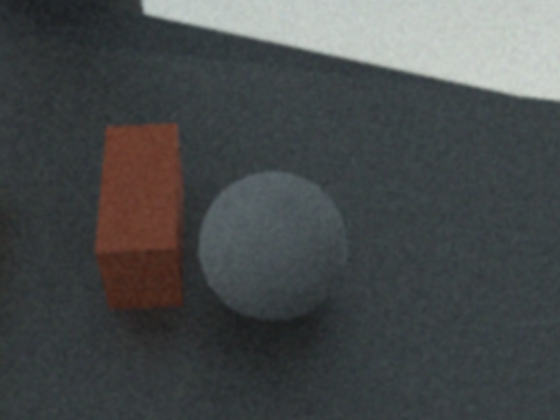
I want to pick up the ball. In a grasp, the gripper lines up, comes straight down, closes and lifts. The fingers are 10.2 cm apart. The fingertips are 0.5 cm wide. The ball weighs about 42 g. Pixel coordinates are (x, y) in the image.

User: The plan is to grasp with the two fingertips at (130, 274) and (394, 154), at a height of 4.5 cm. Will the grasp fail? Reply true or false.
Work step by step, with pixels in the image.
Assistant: Way in: clear.
The fingers overlap it by 0.6 cm from their tips.
They meet a corner or a slope.
That's too steep for friction to hold.
Answer: true
